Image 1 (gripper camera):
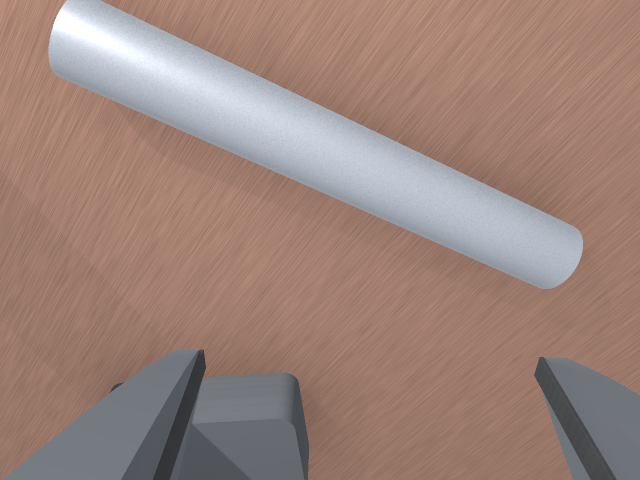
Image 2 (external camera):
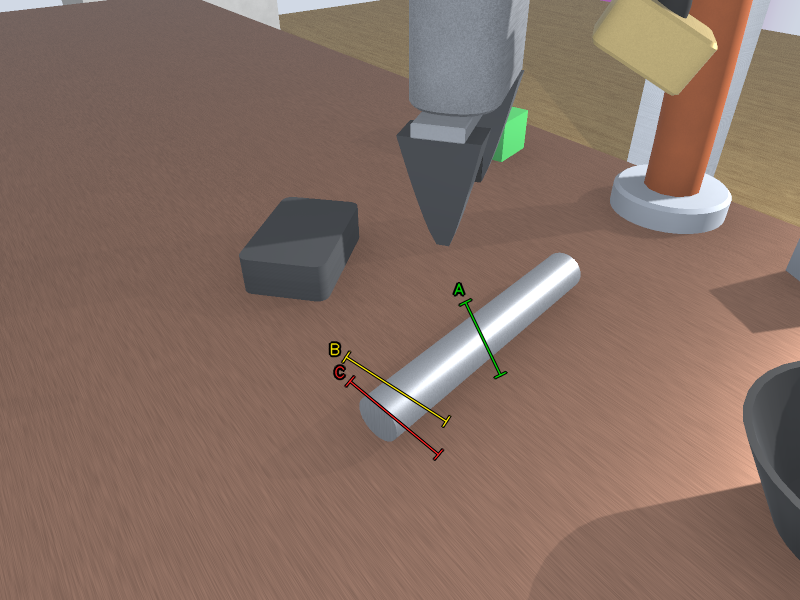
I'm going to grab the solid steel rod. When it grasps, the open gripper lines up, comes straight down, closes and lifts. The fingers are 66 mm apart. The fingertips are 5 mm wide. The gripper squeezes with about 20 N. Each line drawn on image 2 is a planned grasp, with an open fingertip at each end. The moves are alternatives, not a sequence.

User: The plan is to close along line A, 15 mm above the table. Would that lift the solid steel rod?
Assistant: No.

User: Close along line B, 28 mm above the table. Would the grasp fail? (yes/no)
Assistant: yes

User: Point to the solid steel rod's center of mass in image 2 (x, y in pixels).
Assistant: [484, 333]
